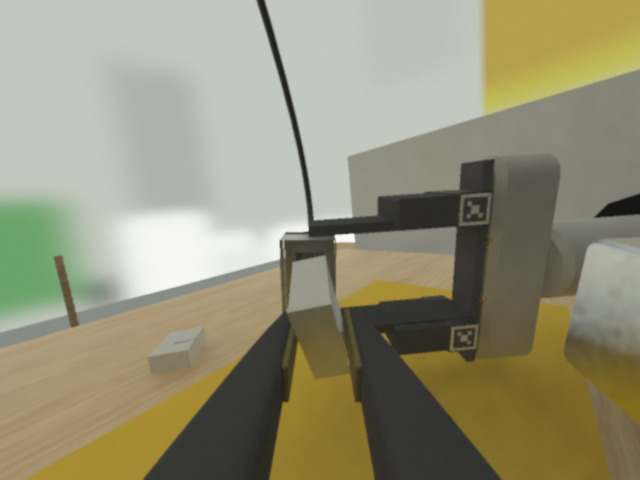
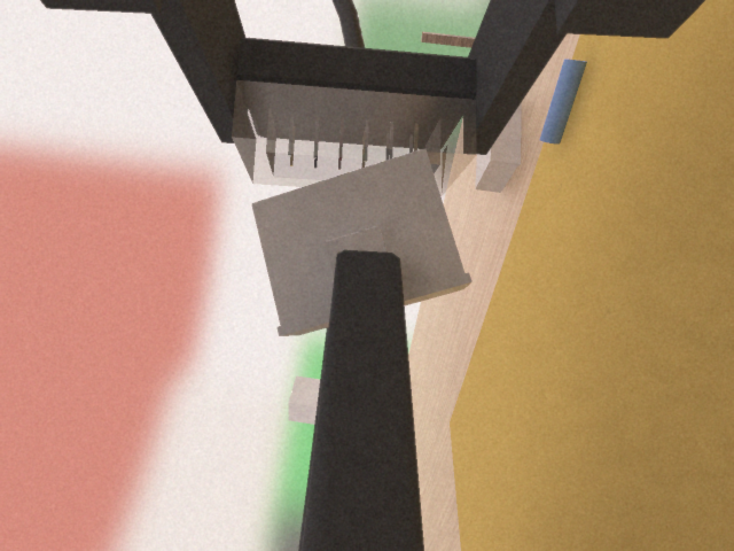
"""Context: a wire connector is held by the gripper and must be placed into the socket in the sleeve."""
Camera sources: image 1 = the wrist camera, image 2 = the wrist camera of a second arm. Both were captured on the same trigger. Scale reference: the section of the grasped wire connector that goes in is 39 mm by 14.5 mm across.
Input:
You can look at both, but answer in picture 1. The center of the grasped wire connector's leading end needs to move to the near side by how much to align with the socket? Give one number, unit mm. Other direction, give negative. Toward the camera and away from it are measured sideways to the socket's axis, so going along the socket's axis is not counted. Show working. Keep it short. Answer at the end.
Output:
Picture 1: leading end at (318, 291), socket at (308, 290)
Picture 2: leading end at (342, 187), socket at (351, 171)
Let g be the gap along the axis, d the offset away from picture 1's camera, and s the offset to the right in picture 1
s ≈ 5.1 mm
In picture 1 it looks -0.2 mm out along the axis: 0.42 g + 0.9 d - 0.04 s = -0.2
In picture 2 it looks 3.6 mm out along the axis: 0.93 g + 0.05 d - 0.37 s = 3.6
Solving: g = 6.1 mm, d = -2.8 mm
So: -2.8

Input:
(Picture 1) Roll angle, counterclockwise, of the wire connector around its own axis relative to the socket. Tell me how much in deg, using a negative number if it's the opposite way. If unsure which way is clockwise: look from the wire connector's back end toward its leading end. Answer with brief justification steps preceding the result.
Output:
Across its leading end, its midline runs from (304, 294) to (333, 288)
Matched to the socket, that would run from (303, 291) to (334, 290)
So it's rolled about 13° counterclockwise
So: 13

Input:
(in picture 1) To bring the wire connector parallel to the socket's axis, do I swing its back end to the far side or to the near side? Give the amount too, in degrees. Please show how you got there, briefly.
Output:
If it were straight, the wire connector would be seen about 25° from end-on
It's seen about 43° from end-on
Its back end leans 43 - 25 = 18° to the far side, so its leading end points to the near side
So: near side, 18°

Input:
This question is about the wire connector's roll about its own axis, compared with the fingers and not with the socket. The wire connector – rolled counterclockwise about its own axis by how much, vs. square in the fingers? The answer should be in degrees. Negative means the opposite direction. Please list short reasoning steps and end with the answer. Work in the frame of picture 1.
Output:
Across its leading end, its midline runs from (304, 294) to (333, 288)
Square in the fingers, that would run from (303, 291) to (334, 290)
So it's rolled about 12° counterclockwise
So: 12

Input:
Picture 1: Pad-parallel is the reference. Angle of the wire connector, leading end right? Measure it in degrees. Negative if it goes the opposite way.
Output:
-3

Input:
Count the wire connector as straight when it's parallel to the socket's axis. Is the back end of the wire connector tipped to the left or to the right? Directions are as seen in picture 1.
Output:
right

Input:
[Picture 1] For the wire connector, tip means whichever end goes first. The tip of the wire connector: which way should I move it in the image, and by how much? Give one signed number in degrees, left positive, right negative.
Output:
-4°

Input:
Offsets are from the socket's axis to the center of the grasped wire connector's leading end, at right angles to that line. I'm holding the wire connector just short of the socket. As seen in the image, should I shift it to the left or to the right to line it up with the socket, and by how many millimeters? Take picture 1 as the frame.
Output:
To the left, 5.1 mm

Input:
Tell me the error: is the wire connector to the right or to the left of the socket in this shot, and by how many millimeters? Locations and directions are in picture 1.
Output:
To the right, 5.1 millimeters
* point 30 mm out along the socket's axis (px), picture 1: (304, 324)
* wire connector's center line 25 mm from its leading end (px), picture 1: (321, 335)
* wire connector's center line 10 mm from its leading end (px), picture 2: (353, 227)
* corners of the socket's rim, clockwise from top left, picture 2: (265, 152), (440, 164), (424, 187), (273, 177)
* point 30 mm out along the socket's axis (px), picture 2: (346, 293)
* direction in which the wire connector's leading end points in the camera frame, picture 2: [-0.26, -0.95, 0.16]
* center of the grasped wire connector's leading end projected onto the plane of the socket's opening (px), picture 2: (343, 161)
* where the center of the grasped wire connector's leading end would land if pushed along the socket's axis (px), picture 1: (318, 285)
